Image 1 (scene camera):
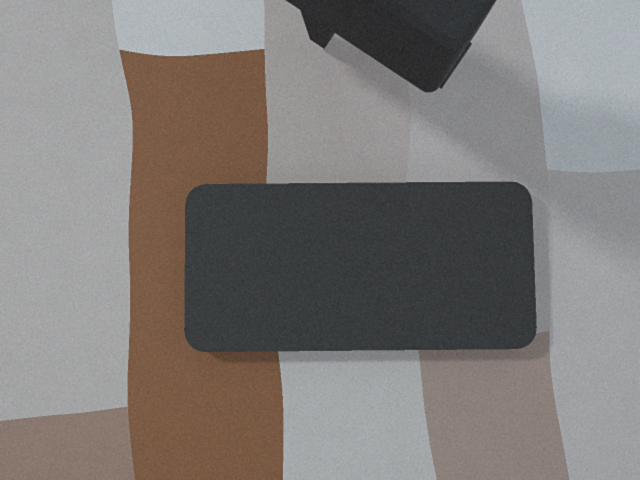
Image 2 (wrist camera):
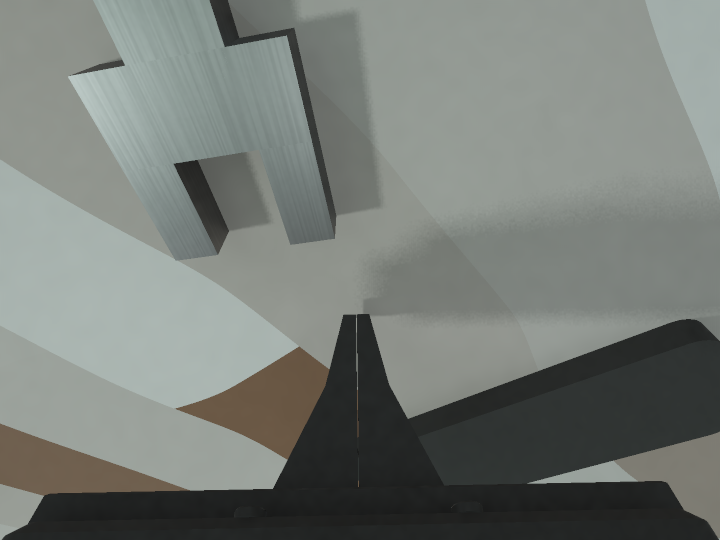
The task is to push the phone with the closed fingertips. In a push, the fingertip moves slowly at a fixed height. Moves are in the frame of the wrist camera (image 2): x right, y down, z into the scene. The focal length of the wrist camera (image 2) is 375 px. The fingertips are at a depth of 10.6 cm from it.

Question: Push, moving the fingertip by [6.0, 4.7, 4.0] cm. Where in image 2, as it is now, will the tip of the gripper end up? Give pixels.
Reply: [510, 429]

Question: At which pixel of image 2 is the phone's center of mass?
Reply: [521, 437]

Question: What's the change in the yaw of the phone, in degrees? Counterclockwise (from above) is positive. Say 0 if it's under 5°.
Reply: 0
